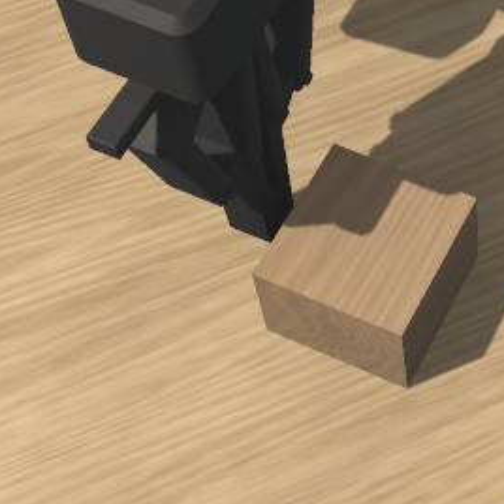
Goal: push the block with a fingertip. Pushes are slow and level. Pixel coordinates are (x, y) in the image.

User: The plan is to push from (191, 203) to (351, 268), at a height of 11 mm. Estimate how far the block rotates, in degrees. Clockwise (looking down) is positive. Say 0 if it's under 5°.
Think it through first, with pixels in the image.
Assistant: In the image, it goes mostly right.
The center of mass is at (370, 265). Projected to the push's height, it's at (371, 276).
The push's line passes through the center of mass.
Pushing right, through the center of mass, slides it with almost no turn.
Answer: 0
